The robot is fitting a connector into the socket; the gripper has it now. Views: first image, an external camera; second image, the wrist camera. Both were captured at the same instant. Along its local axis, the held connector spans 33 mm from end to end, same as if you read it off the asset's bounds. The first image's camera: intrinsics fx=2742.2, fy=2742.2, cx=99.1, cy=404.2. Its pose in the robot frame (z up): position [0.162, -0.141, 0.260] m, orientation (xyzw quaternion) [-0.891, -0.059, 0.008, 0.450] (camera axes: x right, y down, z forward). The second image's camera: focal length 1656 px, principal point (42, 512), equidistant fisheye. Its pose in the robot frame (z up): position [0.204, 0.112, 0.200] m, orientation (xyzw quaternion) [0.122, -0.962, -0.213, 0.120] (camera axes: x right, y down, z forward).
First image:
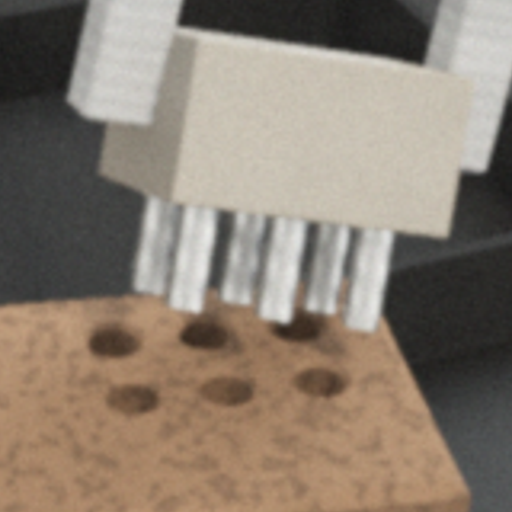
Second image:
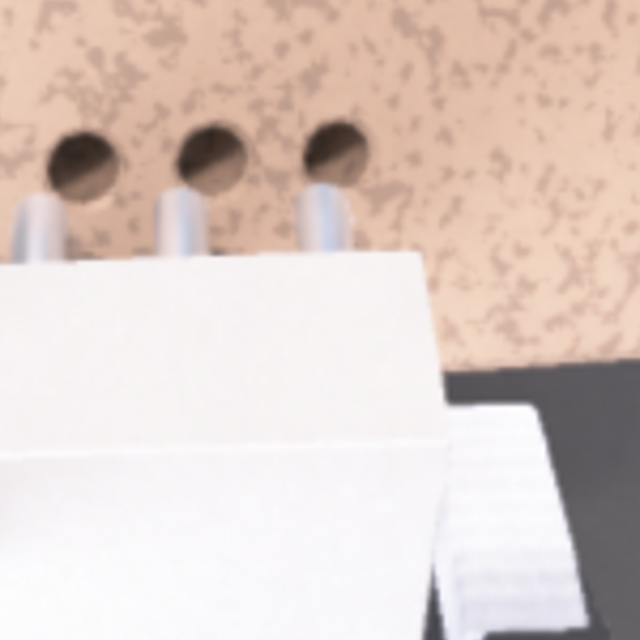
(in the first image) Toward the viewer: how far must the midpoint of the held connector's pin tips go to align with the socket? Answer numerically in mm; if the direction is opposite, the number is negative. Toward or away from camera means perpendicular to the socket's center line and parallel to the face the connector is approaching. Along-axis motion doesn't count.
2.2
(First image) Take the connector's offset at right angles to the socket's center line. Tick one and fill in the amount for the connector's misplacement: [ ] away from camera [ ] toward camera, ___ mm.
Away from camera, 2.2 mm
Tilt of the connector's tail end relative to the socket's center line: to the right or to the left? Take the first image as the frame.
right
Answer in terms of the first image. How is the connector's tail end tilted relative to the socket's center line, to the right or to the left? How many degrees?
right, 5°
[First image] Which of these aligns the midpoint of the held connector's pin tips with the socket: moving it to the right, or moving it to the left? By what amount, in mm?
left, 4.2 mm
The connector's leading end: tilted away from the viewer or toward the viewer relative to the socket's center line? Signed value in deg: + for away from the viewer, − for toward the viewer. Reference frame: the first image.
-27
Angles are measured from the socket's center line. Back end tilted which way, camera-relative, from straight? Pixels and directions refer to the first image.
Away from the camera.
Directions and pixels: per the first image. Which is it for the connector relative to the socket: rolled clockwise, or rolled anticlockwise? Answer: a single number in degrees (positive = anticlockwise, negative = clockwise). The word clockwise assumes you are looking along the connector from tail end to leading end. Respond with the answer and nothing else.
6
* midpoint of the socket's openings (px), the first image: (215, 358)
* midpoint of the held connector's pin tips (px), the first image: (253, 308)
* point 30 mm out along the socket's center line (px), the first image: (231, 155)
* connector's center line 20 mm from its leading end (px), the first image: (280, 151)
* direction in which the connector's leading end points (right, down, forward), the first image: [-0.16, 0.97, 0.16]
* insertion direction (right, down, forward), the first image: [-0.04, 0.80, 0.59]
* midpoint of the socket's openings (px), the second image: (213, 226)
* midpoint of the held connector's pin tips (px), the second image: (183, 260)
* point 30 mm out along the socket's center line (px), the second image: (321, 339)
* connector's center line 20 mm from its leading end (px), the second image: (187, 430)
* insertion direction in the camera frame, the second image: [-0.18, -0.44, 0.88]
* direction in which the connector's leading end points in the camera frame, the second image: [0.04, -0.78, 0.63]
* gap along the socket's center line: 6.7 mm
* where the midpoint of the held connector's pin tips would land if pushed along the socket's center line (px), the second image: (164, 238)
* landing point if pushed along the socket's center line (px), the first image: (249, 351)
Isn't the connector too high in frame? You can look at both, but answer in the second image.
No
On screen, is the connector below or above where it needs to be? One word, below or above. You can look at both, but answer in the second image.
below
